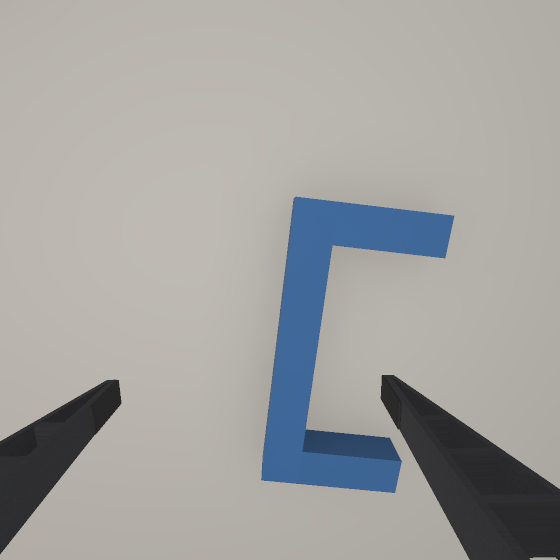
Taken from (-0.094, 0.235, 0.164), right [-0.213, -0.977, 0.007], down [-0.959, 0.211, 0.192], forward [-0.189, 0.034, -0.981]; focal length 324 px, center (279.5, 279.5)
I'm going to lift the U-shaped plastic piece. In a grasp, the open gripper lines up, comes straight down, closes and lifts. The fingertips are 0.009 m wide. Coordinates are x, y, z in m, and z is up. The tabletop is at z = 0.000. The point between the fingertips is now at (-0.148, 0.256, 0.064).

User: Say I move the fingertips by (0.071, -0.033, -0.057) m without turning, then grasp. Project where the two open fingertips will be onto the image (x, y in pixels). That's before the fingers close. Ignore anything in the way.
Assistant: (199, 176) and (389, 173)

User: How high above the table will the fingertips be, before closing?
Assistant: 0.007 m

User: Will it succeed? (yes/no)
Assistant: no
